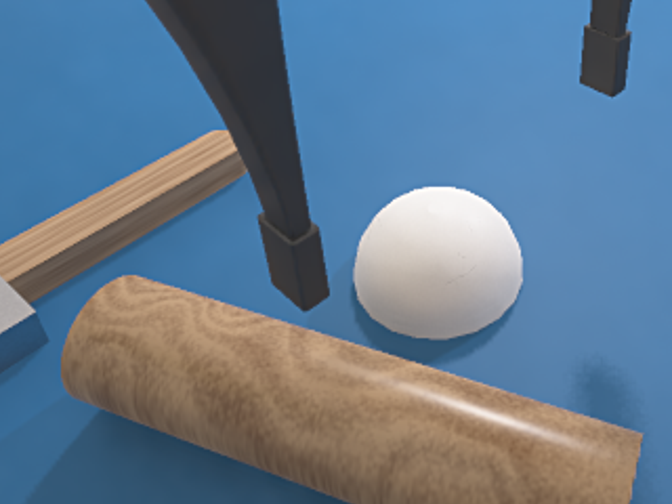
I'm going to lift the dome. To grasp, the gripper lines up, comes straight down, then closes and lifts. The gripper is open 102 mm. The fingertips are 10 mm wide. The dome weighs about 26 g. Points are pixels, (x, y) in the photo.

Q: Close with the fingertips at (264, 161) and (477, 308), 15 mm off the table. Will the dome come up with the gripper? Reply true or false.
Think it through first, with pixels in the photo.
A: Way in: clear.
The fingers overlap it by 11 mm from their tips.
They meet a corner or a slope.
That's too steep for friction to hold.
Answer: false
